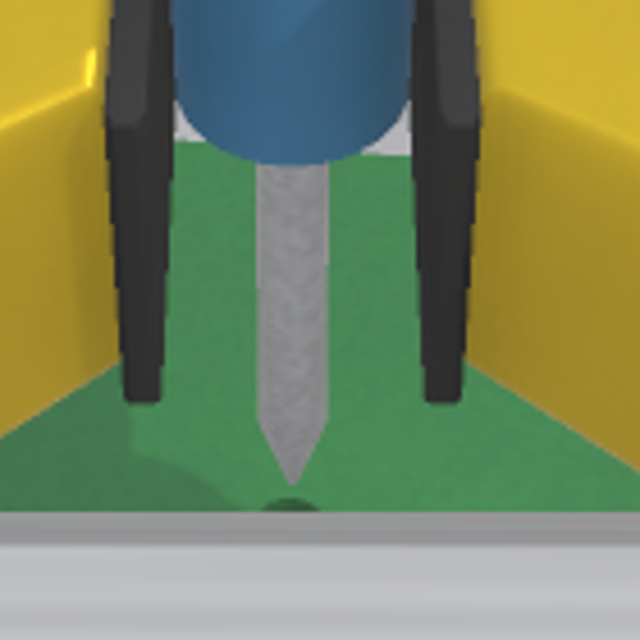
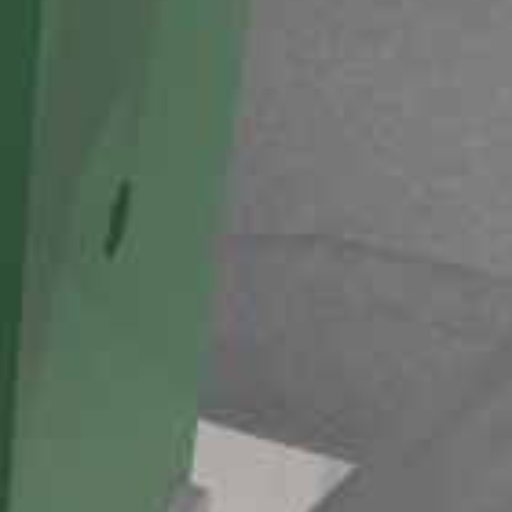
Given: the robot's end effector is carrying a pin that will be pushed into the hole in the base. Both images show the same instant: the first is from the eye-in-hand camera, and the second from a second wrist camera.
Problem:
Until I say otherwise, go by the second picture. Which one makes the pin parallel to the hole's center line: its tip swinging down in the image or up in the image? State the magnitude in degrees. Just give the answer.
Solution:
0°

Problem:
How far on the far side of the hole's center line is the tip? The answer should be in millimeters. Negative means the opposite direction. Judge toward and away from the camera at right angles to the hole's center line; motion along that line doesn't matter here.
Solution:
0.1

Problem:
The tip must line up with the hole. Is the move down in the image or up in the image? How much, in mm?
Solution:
0.1 mm up

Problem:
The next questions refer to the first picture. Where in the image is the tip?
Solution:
(292, 481)

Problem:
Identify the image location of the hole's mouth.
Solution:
(289, 527)

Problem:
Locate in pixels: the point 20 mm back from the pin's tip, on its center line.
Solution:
(292, 232)

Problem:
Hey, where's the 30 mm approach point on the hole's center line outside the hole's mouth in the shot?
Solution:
(289, 152)

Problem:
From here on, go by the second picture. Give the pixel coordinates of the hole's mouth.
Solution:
(118, 219)

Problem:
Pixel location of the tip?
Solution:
(206, 242)

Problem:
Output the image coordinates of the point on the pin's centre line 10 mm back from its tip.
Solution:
(407, 288)

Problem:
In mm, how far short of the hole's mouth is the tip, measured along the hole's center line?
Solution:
4.3 mm

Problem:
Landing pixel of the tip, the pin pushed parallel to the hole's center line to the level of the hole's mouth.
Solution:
(118, 221)

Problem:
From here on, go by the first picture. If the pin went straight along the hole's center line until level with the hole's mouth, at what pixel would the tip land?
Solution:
(292, 528)
